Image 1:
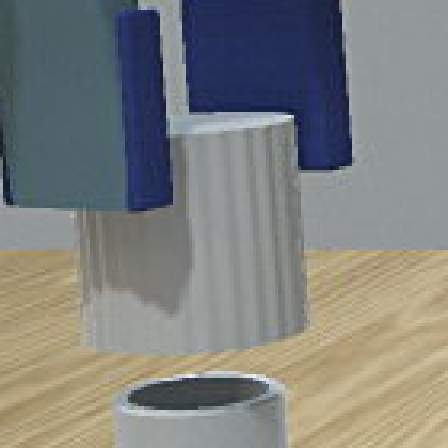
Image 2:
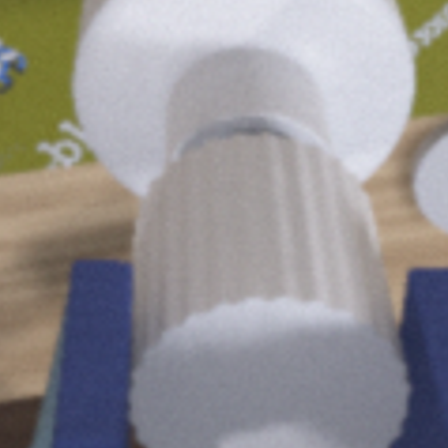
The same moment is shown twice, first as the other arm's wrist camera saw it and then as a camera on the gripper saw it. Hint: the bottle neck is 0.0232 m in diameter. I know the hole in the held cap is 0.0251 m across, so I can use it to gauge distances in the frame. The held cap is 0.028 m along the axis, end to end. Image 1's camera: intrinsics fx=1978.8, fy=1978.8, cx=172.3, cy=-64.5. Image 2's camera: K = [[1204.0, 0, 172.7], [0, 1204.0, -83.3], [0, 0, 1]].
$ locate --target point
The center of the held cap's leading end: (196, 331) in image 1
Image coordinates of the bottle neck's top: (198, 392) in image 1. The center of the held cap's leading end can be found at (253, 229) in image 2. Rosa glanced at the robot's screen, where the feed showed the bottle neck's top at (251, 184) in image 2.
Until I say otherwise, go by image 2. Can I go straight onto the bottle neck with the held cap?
Yes. It's lined up and straight, so slide it straight on.
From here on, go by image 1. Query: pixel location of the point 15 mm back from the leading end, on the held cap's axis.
(187, 219)
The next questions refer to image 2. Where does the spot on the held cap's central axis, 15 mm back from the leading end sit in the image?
(261, 316)
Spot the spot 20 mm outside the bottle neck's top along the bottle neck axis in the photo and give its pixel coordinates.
(259, 292)
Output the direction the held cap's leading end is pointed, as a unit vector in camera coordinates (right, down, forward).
[0.00, -0.45, 0.89]
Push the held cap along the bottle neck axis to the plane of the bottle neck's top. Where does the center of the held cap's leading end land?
(250, 187)
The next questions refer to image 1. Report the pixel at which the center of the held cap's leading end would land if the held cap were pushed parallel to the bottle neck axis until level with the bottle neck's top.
(201, 392)
